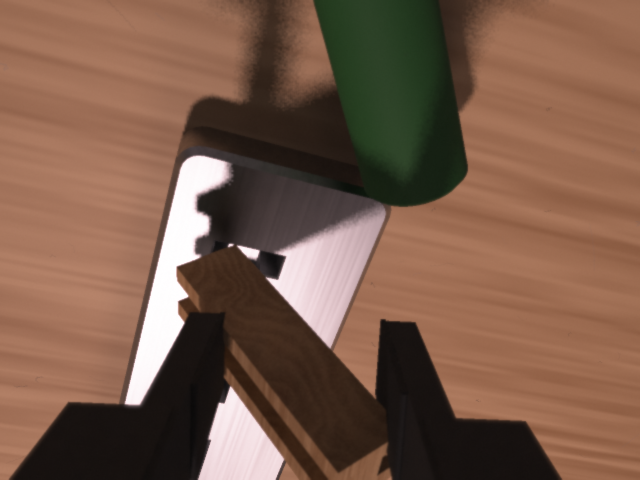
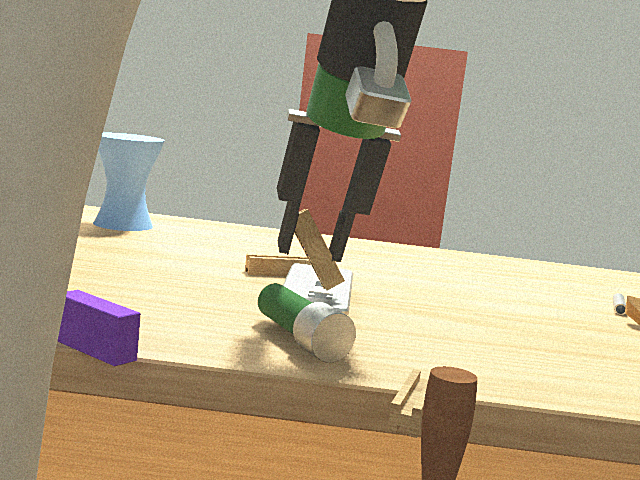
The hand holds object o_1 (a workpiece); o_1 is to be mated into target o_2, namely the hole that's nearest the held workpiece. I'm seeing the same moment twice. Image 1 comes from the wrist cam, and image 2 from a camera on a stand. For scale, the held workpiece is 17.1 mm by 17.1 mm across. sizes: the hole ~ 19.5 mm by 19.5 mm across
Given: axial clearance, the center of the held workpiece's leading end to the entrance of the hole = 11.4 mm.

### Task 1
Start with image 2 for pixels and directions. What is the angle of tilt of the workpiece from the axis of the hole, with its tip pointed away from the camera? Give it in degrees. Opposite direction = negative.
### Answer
-1
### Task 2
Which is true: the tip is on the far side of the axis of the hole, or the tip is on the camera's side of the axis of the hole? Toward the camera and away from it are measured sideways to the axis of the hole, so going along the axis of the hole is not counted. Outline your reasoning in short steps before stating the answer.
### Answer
Image 2: tip at [334, 284], hole at [320, 295]
Image 1: tip at [206, 279], hole at [241, 277]
Let g be the gap along the axis, d the offset away from image 2's camera, and s the offset to the right in image 2
s ≈ 10.1 mm
In image 2 it looks 9.7 mm out along the axis: 0.97 g + 0.25 d = 9.7
In image 1 it looks 0.8 mm out along the axis: 0.57 g + 0.81 d - 0.15 s = 0.8
Solving: g = 11.3 mm, d = -5.1 mm
So: Camera's side
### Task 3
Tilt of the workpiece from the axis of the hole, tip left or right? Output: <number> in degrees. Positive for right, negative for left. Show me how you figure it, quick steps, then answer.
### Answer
Tip at [334, 284]
50 mm back along its center line: [306, 231]
If it were straight, that would be at [341, 225]
The difference has a component of 34.2 px left
At about 1.23 px/mm, that's 34.2 / 1.23 = 27.8 mm
Its back end leans asin(27.8 / 50) = 34° that way, so its tip points right
So: 34
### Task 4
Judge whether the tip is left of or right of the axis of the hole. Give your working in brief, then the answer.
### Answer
Tip at [334, 284], hole at [320, 295]
Gap along the axis ≈ 11.4 mm
Pushed straight in, it lands at [332, 298]
Its miss has a component of 12.2 px right
Scale that way ≈ 1.2 px/mm
Offset = 12.2 / 1.2 = 10.2 mm
So: Right
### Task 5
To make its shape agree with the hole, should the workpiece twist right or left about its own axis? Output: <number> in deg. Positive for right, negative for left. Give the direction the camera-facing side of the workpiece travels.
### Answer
-15
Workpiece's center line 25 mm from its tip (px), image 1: [257, 342]
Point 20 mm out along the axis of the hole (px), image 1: [239, 322]
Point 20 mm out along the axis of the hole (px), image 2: [323, 271]
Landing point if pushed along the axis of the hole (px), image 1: [209, 255]
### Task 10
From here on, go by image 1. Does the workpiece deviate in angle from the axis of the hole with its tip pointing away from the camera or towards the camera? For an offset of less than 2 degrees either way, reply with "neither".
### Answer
Towards
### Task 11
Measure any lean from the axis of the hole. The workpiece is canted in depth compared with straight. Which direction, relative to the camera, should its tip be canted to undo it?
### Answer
Away from the camera
